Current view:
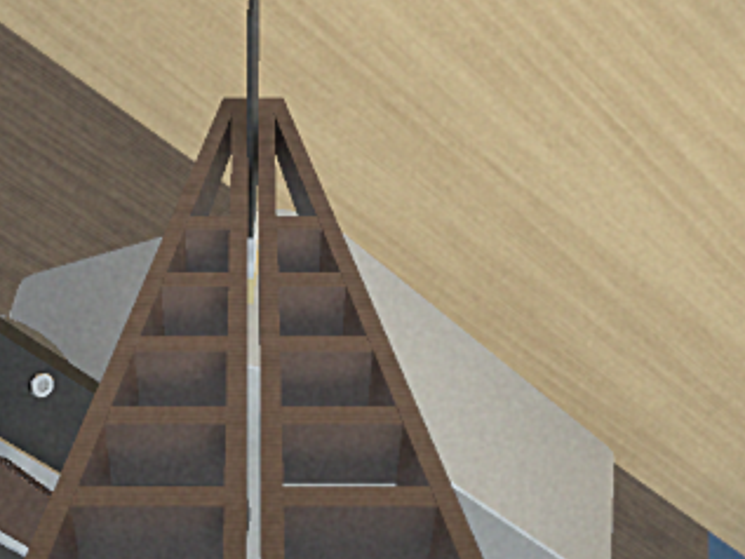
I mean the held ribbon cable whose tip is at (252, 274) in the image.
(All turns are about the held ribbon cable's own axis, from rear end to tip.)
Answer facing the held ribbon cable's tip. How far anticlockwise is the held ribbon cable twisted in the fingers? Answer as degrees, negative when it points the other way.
+4
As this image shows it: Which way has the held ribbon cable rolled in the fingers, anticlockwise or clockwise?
Clockwise
